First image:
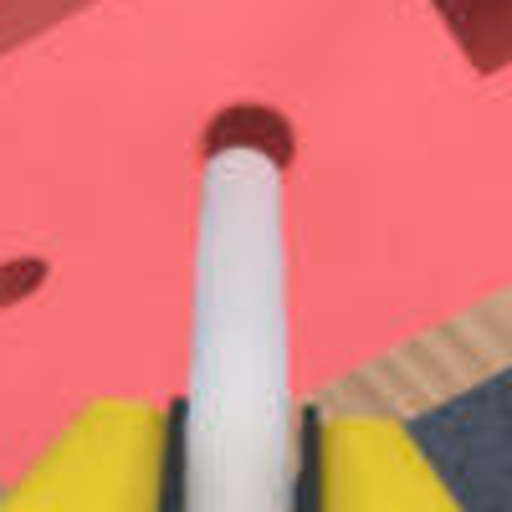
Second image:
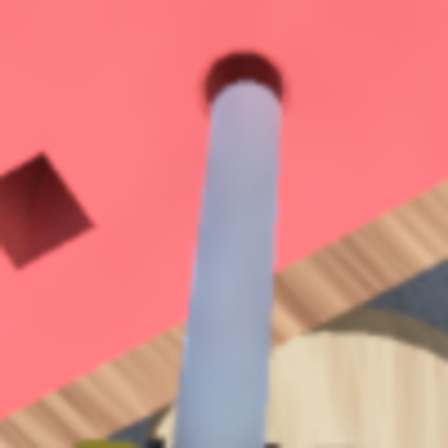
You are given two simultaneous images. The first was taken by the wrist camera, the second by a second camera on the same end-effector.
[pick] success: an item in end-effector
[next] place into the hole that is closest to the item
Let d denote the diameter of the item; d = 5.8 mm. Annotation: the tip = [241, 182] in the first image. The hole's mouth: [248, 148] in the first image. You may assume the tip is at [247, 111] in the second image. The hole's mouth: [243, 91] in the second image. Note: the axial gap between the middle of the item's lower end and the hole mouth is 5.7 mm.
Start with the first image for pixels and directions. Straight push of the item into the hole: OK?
No. Tilt the item's back end 3.9° farther from the camera, pivoting on its tip. Then slide it straight in.
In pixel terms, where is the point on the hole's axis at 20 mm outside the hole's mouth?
[241, 257]
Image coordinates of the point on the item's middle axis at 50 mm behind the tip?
[237, 487]
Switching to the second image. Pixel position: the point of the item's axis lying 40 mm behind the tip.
[224, 379]
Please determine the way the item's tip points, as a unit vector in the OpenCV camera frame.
[0.11, -0.39, 0.91]
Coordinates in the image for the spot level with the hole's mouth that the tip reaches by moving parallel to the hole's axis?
[248, 86]
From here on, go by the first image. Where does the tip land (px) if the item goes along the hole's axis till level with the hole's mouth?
[243, 154]
